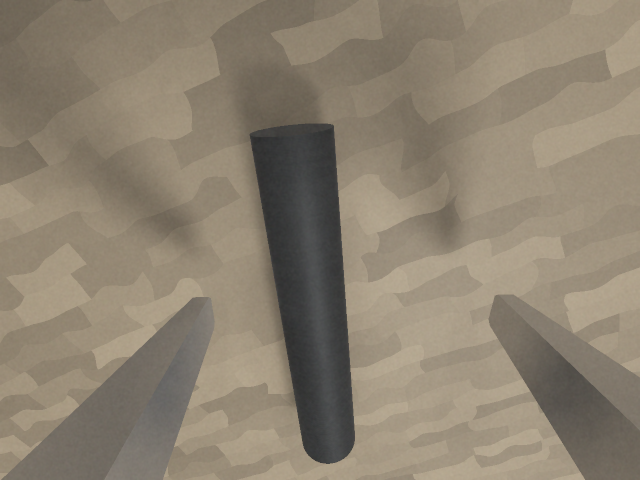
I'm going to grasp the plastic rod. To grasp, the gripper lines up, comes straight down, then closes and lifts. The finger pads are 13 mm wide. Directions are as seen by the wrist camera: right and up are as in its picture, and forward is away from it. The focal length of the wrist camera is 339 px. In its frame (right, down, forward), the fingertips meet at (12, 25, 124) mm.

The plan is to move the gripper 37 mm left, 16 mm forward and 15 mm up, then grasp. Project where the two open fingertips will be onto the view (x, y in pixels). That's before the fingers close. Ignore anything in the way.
(134, 266) and (383, 264)

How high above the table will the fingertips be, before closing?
6 mm

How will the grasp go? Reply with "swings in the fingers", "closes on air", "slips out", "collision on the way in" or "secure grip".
secure grip

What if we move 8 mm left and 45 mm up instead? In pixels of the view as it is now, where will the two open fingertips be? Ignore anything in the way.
(190, 186) and (469, 185)

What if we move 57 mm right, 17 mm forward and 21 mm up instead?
(363, 249) and (607, 248)
